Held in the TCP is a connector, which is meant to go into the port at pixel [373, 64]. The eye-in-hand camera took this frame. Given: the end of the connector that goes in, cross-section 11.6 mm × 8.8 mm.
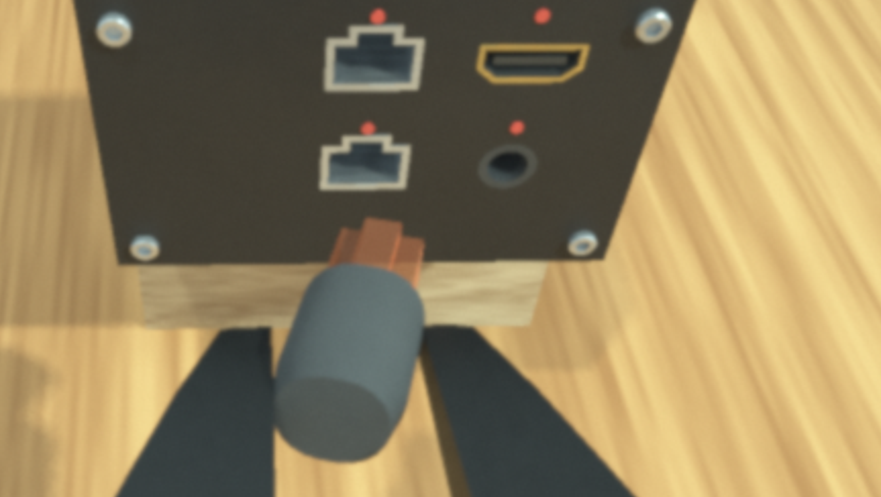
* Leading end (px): (380, 253)
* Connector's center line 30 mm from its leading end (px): (343, 378)
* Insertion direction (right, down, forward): [-0.02, -0.78, 0.62]
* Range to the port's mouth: 16.8 cm
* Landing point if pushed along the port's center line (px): (366, 118)
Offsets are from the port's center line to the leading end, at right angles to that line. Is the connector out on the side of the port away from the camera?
Yes
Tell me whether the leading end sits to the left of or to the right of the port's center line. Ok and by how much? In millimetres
Left, 2.0 mm
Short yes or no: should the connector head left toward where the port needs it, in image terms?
No
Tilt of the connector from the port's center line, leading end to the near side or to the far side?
Far side
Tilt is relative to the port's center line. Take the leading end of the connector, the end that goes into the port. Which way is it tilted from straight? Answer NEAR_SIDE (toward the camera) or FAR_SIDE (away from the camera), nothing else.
FAR_SIDE
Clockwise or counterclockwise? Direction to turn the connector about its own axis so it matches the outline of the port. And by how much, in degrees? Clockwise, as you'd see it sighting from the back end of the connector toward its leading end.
0.0°
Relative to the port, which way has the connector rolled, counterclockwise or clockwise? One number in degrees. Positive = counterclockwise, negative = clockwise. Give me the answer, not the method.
0.0
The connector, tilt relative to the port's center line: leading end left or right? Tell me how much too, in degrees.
Right, 11.4°
